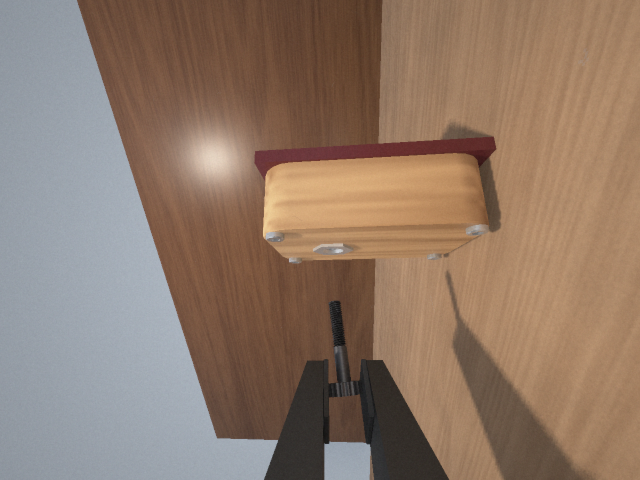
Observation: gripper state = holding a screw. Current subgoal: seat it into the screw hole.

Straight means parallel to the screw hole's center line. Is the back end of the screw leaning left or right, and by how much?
Right, 6°
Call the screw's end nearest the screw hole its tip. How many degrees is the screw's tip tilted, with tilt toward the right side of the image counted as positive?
-6°
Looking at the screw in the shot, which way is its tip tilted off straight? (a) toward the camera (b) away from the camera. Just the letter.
b
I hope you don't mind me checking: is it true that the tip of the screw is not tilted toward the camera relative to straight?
Yes
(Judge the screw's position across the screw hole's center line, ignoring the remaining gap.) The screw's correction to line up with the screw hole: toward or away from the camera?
Toward
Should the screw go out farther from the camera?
No
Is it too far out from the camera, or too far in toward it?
Too far out from the camera, 3 mm.
